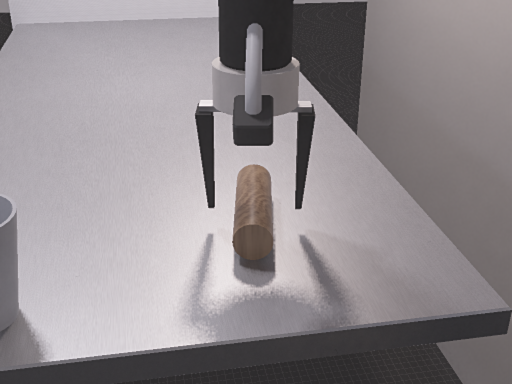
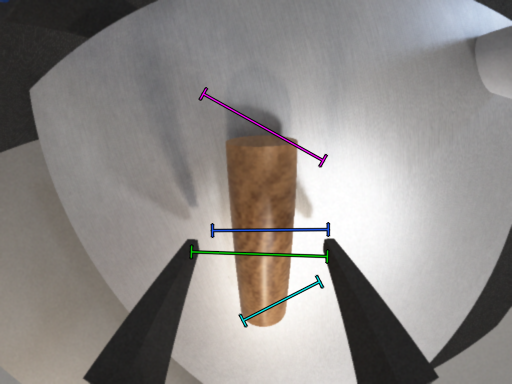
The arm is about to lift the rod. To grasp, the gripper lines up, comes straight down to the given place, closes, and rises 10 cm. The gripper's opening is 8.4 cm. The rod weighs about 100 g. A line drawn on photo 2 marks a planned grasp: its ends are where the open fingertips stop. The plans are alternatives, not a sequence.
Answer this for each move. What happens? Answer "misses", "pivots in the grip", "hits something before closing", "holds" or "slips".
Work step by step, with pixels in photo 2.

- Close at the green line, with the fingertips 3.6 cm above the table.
Open fingertips: (191, 251) and (327, 256)
Way in: clear.
The fingers overlap it by 0.3 cm from their tips.
They meet a corner or a slope.
That's too steep for friction to hold.
Answer: slips

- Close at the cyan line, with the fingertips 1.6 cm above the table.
Open fingertips: (243, 320) and (319, 281)
Way in: clear.
The fingers overlap it by 2.3 cm from their tips.
They meet a corner or a slope.
That's too steep for friction to hold.
Answer: slips
